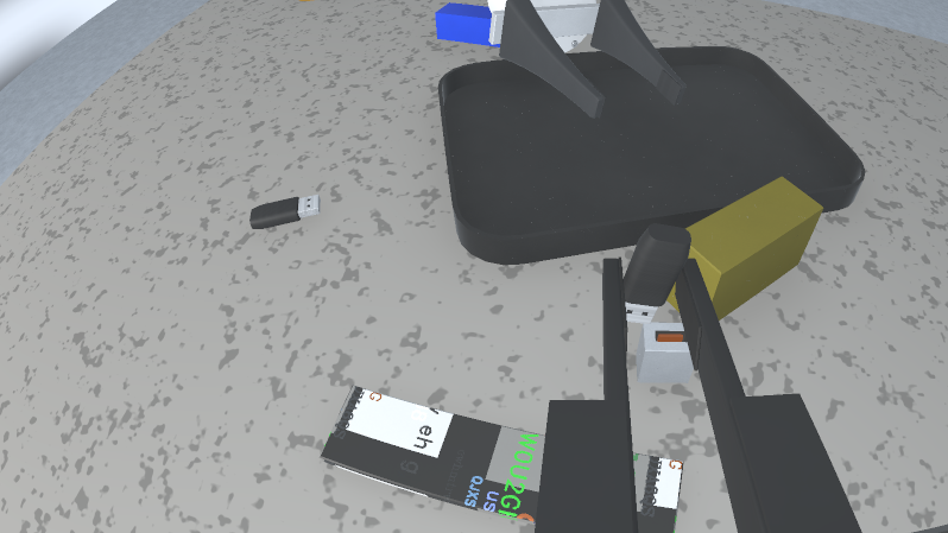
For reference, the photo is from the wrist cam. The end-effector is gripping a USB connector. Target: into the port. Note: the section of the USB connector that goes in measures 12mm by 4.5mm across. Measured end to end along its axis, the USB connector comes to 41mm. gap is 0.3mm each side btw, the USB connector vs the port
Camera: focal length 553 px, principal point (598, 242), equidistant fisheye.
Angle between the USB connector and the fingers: 68°
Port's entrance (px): (671, 336)
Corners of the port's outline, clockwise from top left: (654, 330), (686, 331), (688, 342), (655, 341)
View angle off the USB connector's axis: 39°
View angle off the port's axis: 36°
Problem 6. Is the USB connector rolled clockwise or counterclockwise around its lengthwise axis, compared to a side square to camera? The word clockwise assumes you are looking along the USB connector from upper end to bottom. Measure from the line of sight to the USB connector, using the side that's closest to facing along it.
Counterclockwise
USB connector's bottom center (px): (632, 317)
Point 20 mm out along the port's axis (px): (680, 304)
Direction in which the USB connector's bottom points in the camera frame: [-0.22, 0.68, 0.70]
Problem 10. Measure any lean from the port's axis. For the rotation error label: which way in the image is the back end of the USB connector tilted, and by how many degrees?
Right, 9°
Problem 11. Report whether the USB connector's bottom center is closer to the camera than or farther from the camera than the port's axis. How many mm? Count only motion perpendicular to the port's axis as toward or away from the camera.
Closer, 13.1 mm
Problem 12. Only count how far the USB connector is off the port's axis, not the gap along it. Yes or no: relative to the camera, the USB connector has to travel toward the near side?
No
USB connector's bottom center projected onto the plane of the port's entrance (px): (625, 354)
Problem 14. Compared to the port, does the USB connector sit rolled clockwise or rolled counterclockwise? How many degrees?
0°
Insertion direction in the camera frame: [-0.07, 0.70, 0.71]
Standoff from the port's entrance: 23.3 mm
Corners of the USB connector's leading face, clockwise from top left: (615, 309), (648, 314), (649, 324), (615, 320)
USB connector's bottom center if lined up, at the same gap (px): (682, 298)
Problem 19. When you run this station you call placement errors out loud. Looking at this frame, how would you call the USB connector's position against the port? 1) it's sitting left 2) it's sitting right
1
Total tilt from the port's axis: 9°
